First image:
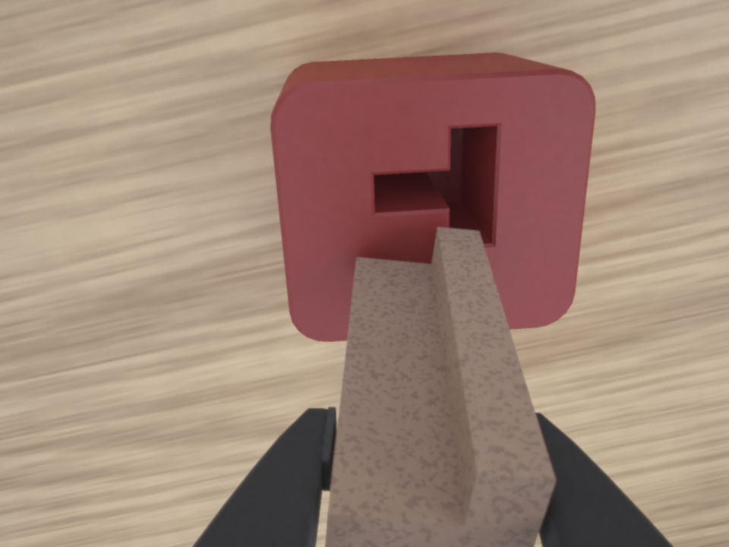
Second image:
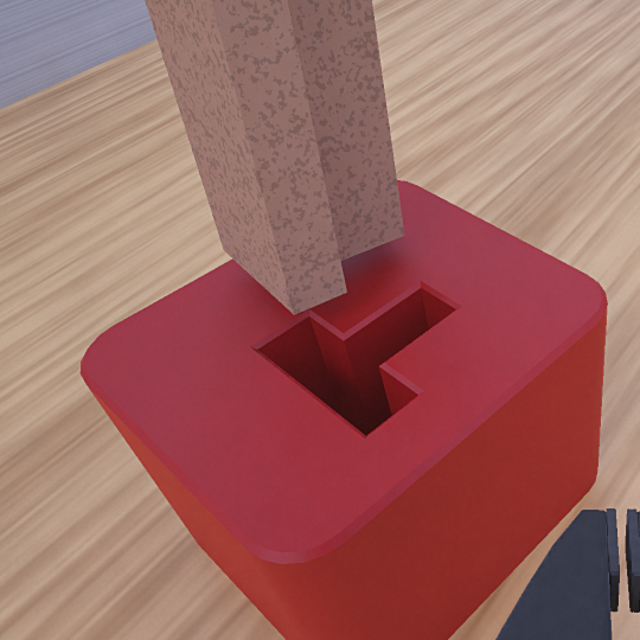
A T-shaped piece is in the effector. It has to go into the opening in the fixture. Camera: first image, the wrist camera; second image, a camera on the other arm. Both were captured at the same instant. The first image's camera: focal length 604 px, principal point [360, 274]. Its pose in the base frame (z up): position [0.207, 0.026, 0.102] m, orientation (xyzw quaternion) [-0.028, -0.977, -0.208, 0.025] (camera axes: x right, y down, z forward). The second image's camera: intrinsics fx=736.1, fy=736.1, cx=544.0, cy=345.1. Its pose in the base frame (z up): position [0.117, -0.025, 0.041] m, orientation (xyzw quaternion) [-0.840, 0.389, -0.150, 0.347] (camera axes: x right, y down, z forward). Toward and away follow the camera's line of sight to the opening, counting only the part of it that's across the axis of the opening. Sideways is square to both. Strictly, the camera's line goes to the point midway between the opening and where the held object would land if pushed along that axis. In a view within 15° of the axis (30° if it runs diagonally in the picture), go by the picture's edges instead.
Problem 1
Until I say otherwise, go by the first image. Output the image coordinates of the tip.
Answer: [412, 277]
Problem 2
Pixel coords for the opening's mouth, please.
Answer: [435, 191]
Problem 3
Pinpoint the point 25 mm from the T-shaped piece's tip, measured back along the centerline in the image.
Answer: [414, 322]
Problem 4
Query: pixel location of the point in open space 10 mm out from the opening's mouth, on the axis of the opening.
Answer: [441, 201]
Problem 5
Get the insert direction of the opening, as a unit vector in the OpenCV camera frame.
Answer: [-0.06, -0.41, 0.91]
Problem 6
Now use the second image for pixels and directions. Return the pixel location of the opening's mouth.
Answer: [376, 338]
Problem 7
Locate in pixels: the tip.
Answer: [328, 252]
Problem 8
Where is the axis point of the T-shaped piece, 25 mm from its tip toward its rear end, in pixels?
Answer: [306, 149]
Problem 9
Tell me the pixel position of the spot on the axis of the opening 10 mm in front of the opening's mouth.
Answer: [367, 304]
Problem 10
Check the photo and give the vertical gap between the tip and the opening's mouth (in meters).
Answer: 0.0060 m
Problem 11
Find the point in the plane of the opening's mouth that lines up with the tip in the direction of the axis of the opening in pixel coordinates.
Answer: [334, 272]
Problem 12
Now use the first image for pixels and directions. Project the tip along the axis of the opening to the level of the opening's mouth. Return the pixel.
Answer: [409, 269]
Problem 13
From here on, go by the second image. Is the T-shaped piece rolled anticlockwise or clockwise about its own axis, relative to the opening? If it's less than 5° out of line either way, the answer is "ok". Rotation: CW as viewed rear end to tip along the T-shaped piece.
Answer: clockwise
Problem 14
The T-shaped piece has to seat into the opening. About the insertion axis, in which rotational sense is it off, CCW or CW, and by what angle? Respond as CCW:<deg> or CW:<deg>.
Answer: CW:7
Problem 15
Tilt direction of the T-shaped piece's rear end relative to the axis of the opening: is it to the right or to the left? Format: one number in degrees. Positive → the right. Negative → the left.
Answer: 3
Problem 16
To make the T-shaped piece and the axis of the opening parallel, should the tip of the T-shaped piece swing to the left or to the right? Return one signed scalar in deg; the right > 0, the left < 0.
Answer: 3
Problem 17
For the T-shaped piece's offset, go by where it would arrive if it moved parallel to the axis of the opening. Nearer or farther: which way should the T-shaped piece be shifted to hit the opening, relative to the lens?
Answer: Nearer
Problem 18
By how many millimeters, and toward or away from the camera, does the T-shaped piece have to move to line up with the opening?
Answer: 25.5 mm toward the camera.
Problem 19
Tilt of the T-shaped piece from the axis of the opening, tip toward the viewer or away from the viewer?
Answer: toward
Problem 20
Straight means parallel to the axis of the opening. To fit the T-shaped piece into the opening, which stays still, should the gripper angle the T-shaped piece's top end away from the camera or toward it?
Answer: Angle the top end 7 degrees toward the camera.
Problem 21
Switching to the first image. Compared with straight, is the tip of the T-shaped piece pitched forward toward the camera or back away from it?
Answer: The tip is pitched forward toward the camera.
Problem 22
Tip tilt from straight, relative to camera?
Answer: 2° toward the camera.
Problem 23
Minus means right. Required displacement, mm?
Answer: -16.8 mm
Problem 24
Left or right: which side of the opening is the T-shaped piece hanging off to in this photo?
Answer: left
